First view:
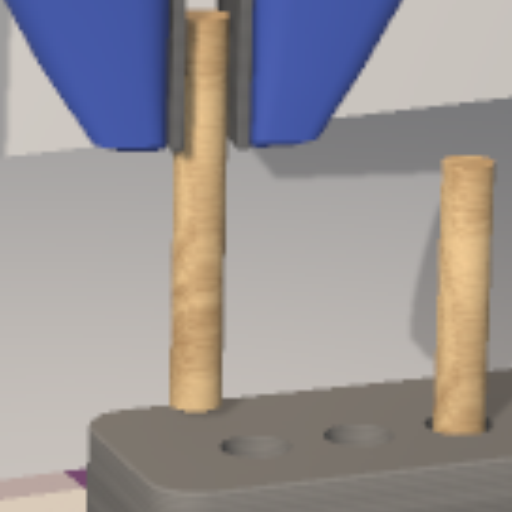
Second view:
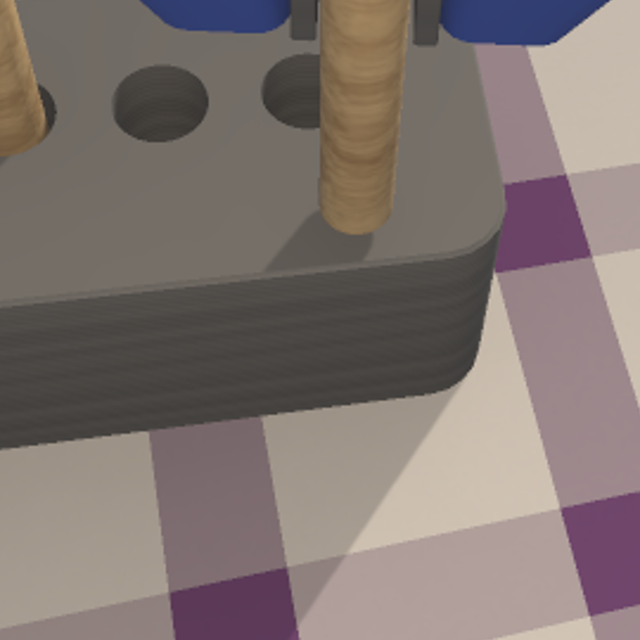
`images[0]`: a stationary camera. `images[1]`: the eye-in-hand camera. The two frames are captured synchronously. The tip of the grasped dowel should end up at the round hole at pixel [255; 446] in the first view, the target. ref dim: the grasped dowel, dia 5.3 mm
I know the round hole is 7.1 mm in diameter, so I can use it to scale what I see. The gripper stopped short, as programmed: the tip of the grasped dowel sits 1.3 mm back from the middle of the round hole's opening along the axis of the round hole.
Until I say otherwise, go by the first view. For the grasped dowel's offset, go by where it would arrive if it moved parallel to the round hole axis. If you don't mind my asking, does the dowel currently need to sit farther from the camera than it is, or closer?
closer
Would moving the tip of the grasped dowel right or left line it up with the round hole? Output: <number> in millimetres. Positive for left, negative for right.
-6.1
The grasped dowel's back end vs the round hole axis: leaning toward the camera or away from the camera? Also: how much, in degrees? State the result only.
0 deg
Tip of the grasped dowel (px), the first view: (195, 403)
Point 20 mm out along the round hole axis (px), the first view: (261, 248)
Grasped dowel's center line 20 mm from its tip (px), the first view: (199, 209)
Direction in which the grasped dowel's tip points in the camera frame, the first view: [-0.03, 0.99, 0.15]
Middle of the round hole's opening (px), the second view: (308, 90)
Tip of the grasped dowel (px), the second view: (356, 202)
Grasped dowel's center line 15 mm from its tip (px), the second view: (361, 80)
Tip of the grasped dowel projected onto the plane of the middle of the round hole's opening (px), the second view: (356, 212)
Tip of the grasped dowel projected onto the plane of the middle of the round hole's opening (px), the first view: (195, 415)
